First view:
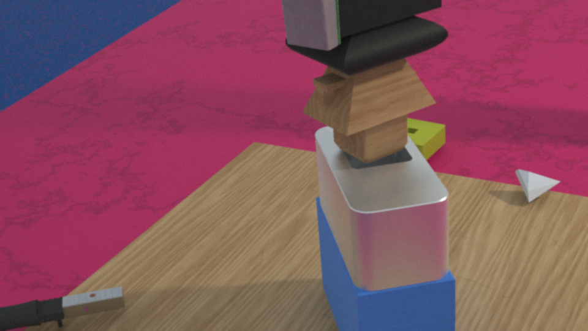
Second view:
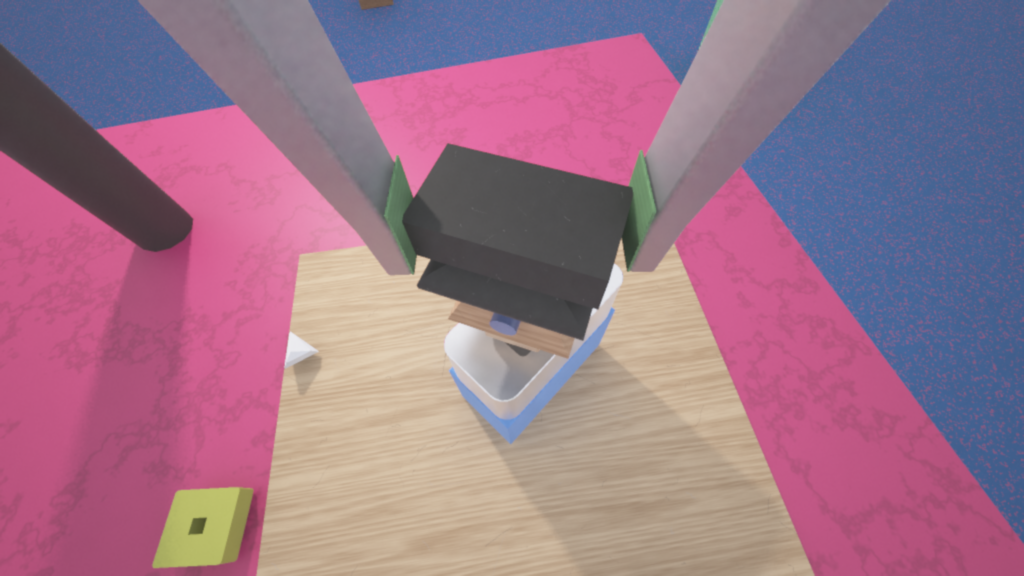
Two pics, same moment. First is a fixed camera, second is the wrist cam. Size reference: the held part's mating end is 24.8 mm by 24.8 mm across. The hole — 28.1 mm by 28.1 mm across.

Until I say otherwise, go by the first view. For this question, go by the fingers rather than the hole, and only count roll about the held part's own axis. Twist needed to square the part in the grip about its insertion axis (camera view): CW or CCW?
CCW
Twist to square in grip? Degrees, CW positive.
-20°
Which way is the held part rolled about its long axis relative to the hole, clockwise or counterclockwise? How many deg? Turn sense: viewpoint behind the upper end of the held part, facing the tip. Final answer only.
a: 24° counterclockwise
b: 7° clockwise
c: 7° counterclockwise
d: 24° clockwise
a
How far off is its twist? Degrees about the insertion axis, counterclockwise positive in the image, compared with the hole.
+24
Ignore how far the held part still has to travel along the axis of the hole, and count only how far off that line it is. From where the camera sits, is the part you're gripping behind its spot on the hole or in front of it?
Behind
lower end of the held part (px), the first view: [370, 148]
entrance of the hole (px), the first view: [375, 151]
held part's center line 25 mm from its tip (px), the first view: [368, 98]
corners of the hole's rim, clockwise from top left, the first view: [338, 143], [396, 134], [414, 160], [352, 169]
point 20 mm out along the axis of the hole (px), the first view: [373, 111]
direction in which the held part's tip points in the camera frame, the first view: [0.08, 0.89, 0.46]
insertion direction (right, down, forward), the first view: [0.08, 0.89, 0.46]
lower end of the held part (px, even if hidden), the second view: [520, 322]
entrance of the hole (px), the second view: [521, 317]
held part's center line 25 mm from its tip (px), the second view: [520, 296]
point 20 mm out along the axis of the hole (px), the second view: [521, 297]
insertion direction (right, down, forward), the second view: [0.02, 0.48, 0.87]
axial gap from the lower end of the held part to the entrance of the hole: 0.7 mm
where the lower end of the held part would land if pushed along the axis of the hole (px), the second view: [520, 323]
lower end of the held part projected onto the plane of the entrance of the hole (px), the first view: [370, 150]
